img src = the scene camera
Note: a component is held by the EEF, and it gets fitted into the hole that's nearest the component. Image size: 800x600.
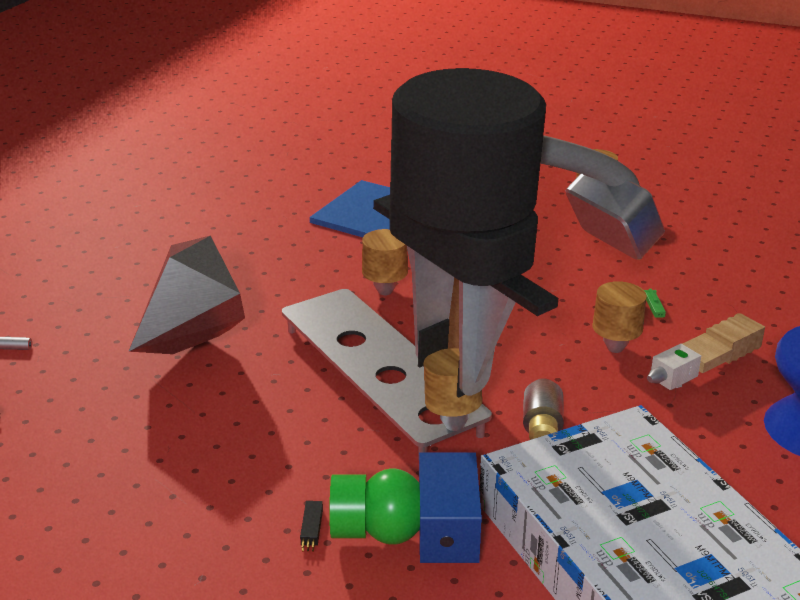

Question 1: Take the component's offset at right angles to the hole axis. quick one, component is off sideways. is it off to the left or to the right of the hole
to the right
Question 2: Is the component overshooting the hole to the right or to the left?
right
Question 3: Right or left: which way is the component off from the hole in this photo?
It's off to the right.
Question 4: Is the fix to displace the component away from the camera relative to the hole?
Yes
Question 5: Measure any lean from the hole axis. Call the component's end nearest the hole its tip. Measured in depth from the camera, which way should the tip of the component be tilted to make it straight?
Away from the camera
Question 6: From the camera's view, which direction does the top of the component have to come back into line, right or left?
Right
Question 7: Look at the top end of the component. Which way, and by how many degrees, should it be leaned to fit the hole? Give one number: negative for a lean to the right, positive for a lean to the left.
-4°
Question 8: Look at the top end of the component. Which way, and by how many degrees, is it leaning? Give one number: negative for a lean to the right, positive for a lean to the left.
+4°
